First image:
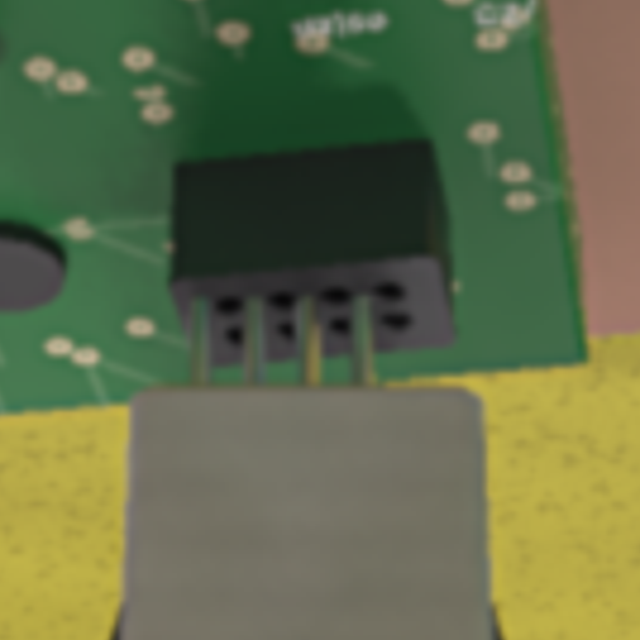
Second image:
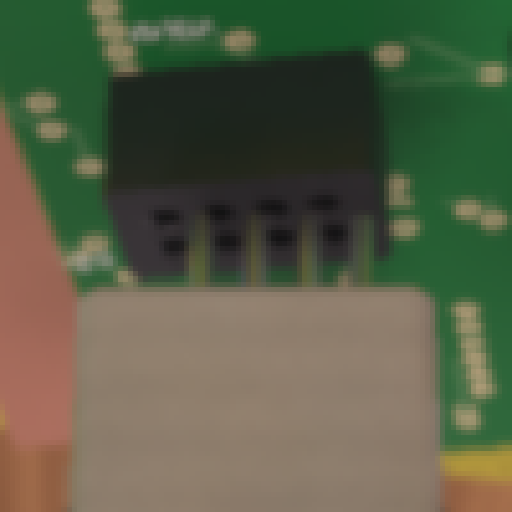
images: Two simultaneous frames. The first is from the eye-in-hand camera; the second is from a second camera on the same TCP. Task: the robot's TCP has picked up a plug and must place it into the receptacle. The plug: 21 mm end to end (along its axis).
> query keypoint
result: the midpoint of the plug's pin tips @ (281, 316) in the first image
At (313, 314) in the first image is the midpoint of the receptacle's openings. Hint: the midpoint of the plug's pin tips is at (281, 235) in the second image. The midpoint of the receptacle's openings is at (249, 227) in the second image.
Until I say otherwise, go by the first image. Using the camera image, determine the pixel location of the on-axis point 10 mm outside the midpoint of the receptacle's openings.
(313, 495)
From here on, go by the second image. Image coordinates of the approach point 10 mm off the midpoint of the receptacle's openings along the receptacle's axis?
(248, 408)
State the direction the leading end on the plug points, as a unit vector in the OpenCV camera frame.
[0.01, -0.80, 0.60]
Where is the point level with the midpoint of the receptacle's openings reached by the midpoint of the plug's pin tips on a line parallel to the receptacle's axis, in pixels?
(281, 230)
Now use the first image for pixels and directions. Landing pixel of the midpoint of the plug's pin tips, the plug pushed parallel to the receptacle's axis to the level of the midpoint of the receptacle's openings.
(281, 311)
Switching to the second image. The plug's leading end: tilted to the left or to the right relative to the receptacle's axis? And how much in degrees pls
0°
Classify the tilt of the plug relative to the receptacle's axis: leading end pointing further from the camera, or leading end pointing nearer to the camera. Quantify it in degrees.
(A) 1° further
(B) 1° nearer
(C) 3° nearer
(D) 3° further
D
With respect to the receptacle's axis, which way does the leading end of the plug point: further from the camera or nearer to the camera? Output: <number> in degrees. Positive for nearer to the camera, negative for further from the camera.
-3
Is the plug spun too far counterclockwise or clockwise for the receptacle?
Clockwise
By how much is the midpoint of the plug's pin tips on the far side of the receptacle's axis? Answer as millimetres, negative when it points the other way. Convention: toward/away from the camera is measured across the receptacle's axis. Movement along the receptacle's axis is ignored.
0.3
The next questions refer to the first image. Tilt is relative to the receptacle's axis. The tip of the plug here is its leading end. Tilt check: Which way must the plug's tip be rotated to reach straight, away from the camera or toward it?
The tip must be rotated 3° away from the camera.
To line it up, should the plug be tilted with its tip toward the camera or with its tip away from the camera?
Tilt it 3° with its tip away from the camera.
